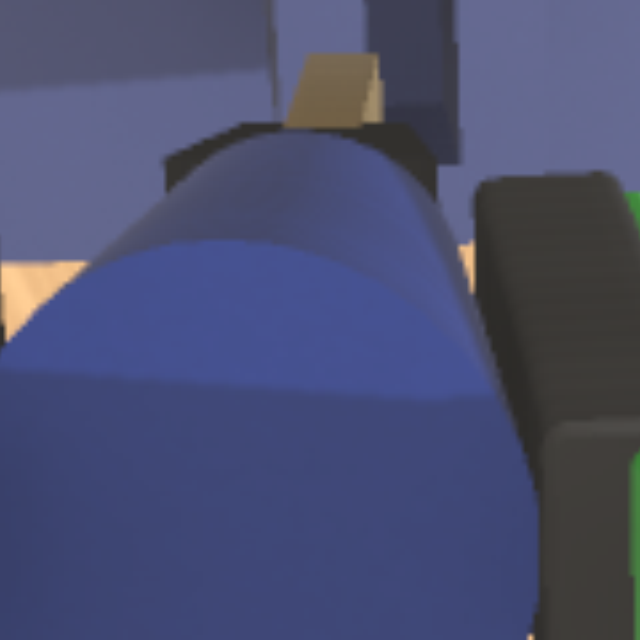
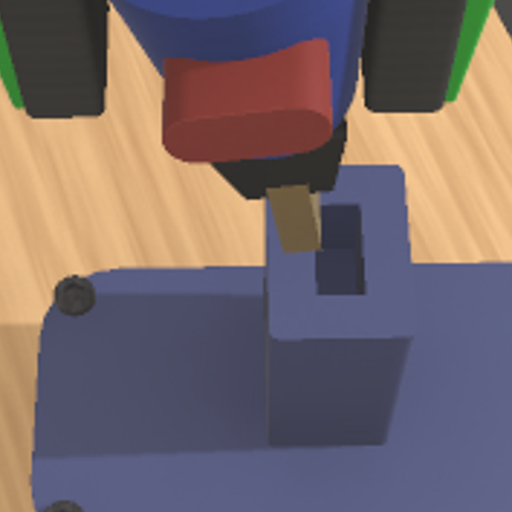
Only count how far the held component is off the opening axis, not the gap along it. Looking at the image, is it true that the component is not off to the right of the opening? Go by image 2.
Yes
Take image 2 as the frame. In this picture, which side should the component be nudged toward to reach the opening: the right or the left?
It should be nudged toward the right.
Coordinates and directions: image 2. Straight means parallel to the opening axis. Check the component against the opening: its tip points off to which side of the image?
Right
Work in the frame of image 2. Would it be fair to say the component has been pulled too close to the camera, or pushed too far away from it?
pulled
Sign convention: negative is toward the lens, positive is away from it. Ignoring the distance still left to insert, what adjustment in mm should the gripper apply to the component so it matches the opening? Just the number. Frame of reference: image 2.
0.7
